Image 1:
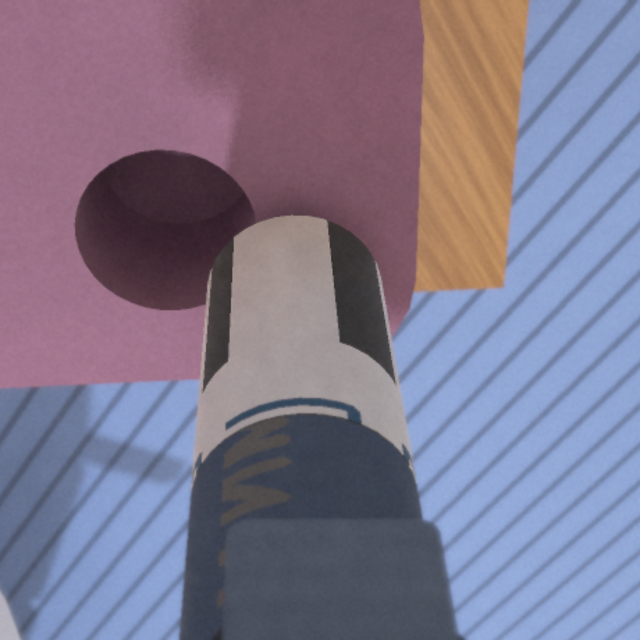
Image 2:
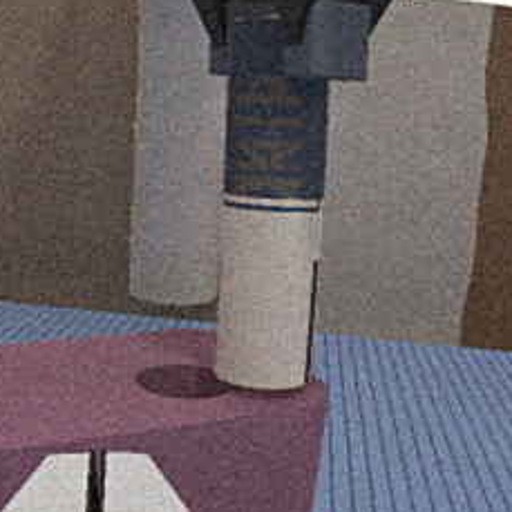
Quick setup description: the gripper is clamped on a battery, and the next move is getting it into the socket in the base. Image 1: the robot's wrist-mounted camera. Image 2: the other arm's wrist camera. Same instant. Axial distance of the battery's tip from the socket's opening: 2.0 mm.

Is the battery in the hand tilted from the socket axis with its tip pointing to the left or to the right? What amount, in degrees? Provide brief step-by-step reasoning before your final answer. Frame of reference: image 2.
Tip at (262, 375)
50 mm back along its center line: (277, 105)
If it were straight, that would be at (283, 105)
The difference has a component of 5.6 px to the left
At about 5.62 px/mm, that's 5.6 / 5.62 = 1.0 mm
Its tail end leans asin(1.0 / 50) = 1° that way, so its tip points to the right
Final answer: 1 deg right

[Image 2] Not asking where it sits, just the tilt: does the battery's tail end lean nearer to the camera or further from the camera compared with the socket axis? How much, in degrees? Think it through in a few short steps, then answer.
If it were straight, the battery would be seen about 71° from end-on
It's seen about 73° from end-on
Its tail end leans 73 - 71 = 2° further from the camera, so its tip points nearer to the camera
Final answer: 2 deg further

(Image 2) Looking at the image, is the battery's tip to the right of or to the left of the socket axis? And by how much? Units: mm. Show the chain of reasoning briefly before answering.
Tip at (262, 375), socket at (185, 380)
Gap along the axis ≈ 2.0 mm
Pushed straight in, it lands at (261, 384)
Its miss has a component of 76.4 px to the right
Scale that way ≈ 5.29 px/mm
Offset = 76.4 / 5.29 = 14.4 mm
Final answer: 14.4 mm right

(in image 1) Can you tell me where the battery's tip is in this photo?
(294, 292)

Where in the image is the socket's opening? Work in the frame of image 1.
(166, 233)

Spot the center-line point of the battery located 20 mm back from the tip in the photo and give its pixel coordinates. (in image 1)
(299, 404)

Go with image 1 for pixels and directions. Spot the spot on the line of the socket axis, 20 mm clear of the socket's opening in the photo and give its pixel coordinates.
(151, 344)

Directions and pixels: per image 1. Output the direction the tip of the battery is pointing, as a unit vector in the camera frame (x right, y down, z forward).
[0.00, -0.57, 0.82]

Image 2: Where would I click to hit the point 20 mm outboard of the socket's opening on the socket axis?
(191, 277)

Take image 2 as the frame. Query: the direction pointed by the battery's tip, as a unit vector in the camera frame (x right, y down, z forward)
[-0.03, 0.97, 0.24]

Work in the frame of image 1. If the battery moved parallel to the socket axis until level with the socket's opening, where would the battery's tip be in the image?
(294, 282)
